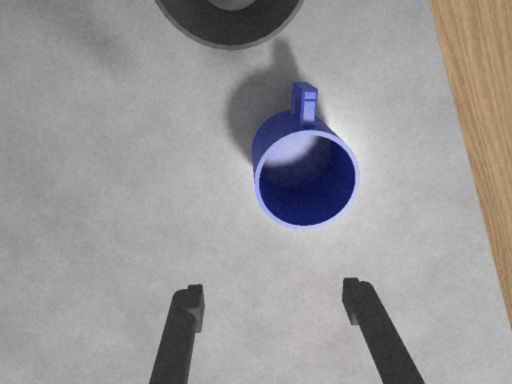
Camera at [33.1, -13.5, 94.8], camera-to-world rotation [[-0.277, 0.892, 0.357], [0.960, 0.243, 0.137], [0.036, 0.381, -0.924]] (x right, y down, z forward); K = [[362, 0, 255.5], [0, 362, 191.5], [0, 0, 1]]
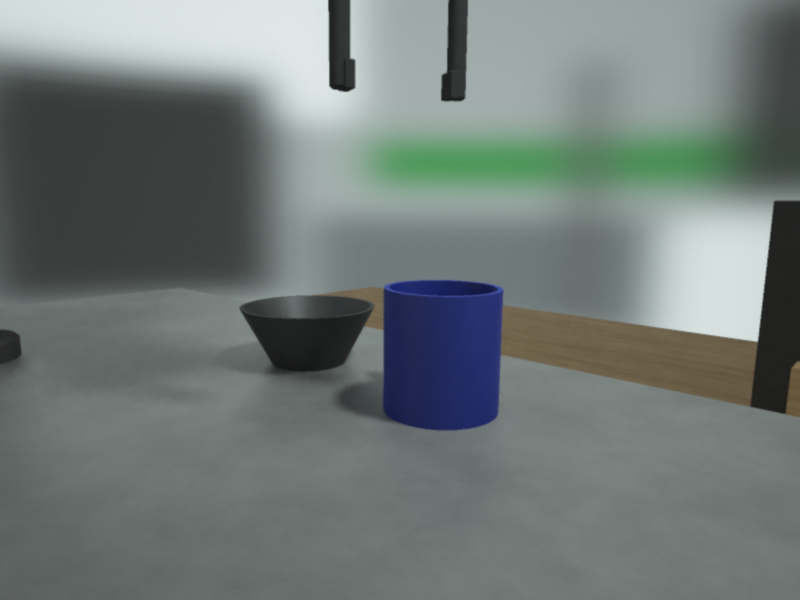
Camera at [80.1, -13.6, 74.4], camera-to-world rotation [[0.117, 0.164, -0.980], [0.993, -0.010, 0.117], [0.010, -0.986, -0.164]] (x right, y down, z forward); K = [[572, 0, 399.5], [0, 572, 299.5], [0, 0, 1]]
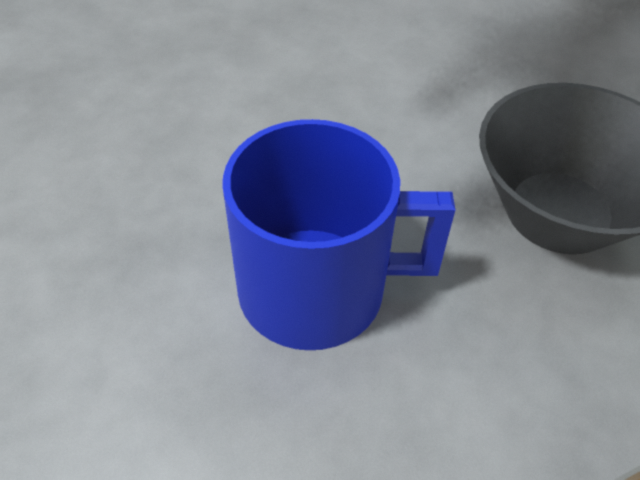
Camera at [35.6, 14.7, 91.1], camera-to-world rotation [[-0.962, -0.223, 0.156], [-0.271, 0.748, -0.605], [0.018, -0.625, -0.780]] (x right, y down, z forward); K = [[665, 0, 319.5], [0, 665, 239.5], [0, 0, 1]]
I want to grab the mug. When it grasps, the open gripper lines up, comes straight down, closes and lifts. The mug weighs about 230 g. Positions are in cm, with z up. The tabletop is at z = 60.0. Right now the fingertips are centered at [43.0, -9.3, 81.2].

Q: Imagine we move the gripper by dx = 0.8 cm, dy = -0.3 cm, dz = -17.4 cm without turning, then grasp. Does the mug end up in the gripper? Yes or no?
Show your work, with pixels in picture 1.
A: Open fingertips: [217, 179] and [287, 176]
Their height above the table: 3.8 cm
Way in: clear.
The fingers overlap it by 5.0 cm from their tips.
Width at the pads: 0.6 cm
Once gripped, the pads press on it head-on.
Weight: about 230 g
Center of mass: [298, 156], 4.2 cm horizontally from the middle of where it's gripped
The pads can hold that.
Answer: Yes

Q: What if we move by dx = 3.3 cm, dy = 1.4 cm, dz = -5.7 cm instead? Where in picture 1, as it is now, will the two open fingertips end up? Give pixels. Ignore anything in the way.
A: [222, 283] and [321, 278]

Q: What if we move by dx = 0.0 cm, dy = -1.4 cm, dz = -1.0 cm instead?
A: [177, 276] and [310, 270]
